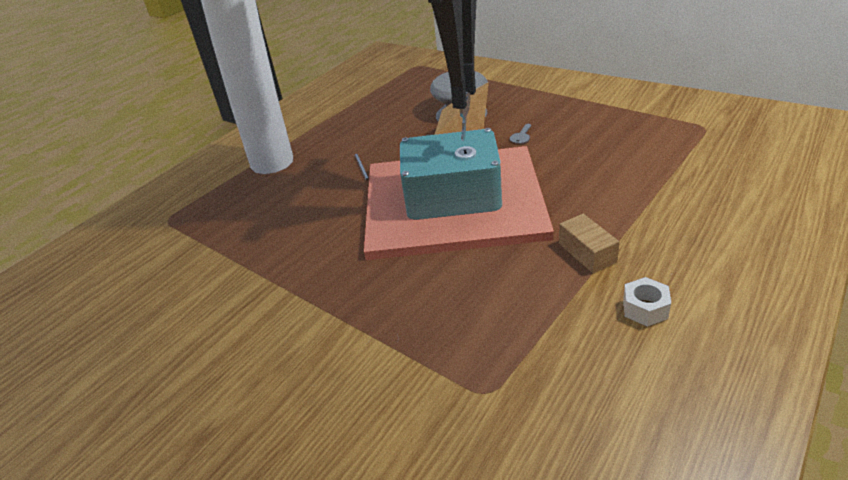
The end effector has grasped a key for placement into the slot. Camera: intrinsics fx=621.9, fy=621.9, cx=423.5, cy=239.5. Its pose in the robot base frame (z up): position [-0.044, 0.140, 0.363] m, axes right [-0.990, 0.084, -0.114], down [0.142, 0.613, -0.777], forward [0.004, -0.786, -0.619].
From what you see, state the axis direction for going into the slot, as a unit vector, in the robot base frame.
[0.00, 0.00, -1.00]
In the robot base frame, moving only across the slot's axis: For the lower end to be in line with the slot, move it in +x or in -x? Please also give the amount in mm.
1.0 mm -x
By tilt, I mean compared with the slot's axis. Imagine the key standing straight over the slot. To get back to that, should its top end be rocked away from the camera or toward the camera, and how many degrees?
Toward the camera, 7 degrees.
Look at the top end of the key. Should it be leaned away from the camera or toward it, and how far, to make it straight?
Toward the camera, 7 degrees
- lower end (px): [463, 140]
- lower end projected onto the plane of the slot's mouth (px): [463, 151]
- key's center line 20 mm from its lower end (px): [464, 120]
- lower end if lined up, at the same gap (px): [464, 141]
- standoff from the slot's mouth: 11.0 mm
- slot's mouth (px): [465, 151]
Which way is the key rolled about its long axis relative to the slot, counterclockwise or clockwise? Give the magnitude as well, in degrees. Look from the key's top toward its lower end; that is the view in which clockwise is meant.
Hard to tell from this view: somewhere between 35 degrees clockwise and 23 degrees counterclockwise. A closer look or another angle would help.
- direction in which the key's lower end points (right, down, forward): [-0.02, 0.85, 0.53]
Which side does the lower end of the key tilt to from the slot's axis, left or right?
left
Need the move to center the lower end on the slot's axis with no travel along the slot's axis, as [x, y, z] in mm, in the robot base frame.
[-1.0, 1.5, 0.0]
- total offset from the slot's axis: 1.8 mm
